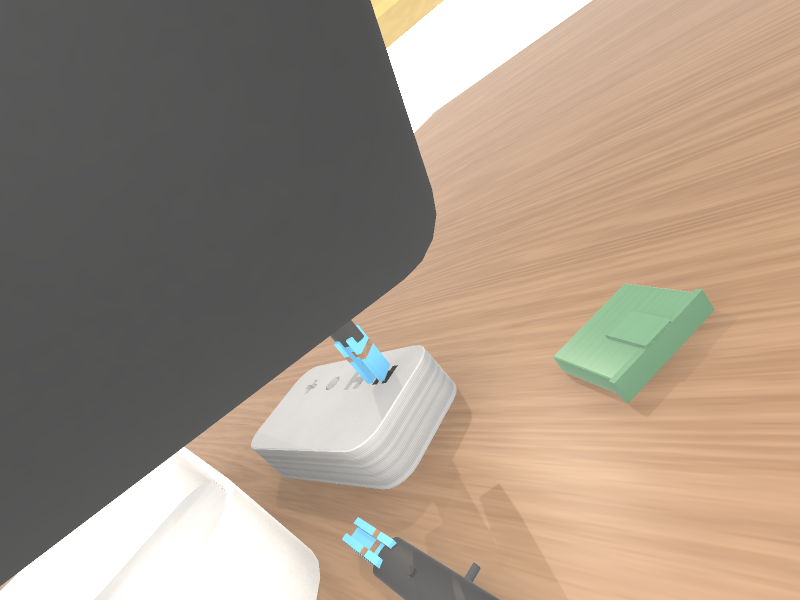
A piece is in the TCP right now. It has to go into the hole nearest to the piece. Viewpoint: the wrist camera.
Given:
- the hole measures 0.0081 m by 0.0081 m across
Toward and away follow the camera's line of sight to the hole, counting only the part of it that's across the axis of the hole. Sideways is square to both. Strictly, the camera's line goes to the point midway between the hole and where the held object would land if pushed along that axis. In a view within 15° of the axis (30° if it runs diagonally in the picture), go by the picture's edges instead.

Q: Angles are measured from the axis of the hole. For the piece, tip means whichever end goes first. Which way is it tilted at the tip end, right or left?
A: left
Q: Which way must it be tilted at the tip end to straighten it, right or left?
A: right
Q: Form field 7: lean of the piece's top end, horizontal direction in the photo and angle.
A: Right, 2.4°
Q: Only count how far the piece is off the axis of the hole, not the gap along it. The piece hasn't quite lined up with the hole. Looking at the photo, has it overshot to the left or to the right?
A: It has overshot to the left.
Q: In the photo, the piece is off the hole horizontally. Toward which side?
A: The left side
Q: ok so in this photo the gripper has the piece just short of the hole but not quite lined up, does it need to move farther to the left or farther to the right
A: farther to the right
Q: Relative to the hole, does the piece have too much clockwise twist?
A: No.
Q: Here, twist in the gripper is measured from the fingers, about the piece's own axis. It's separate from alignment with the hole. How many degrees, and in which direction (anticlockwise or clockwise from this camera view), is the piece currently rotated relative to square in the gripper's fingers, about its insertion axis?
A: 31.3°, clockwise
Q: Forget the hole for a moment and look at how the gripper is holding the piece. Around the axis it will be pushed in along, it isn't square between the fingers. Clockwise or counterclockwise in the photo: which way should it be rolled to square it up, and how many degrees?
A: counterclockwise, 31.3 degrees
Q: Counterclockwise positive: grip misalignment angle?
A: -31.3°
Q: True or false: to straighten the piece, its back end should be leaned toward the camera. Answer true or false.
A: false
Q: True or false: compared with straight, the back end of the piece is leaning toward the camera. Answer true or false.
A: true
